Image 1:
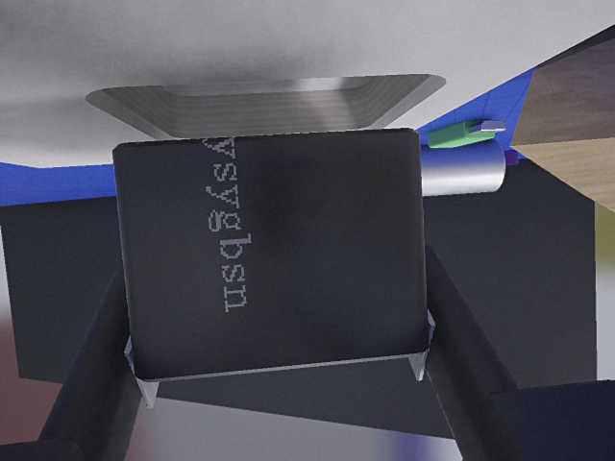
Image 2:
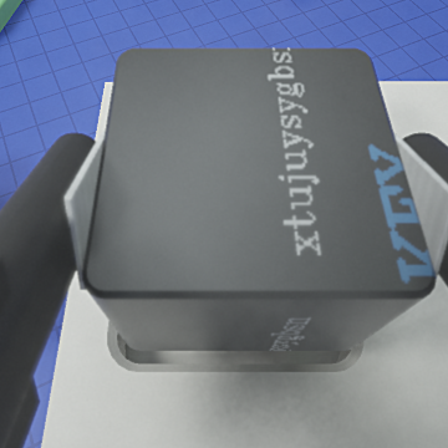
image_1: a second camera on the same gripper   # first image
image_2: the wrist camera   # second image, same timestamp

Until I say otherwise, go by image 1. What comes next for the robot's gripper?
It's lined up and straight, so slide it straight in.
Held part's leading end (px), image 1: (271, 154)
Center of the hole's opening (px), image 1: (272, 121)
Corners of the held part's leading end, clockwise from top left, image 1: (111, 143), (418, 126), (357, 160), (183, 170)
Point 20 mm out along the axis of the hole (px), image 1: (279, 210)
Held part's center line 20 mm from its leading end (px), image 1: (277, 243)
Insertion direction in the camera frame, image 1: [-0.07, -1.00, -0.07]
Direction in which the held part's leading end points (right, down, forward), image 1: [-0.07, -1.00, -0.07]
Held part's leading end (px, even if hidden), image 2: (237, 239)
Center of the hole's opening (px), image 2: (232, 246)
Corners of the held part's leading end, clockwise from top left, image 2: (144, 157), (323, 157), (357, 346), (126, 346)
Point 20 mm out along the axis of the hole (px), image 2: (236, 211)
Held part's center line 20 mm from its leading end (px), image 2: (243, 200)
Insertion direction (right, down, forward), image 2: [0.00, 0.55, 0.84]
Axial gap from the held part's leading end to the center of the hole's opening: 7.3 mm
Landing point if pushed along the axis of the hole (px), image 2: (235, 251)
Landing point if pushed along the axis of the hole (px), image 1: (268, 120)
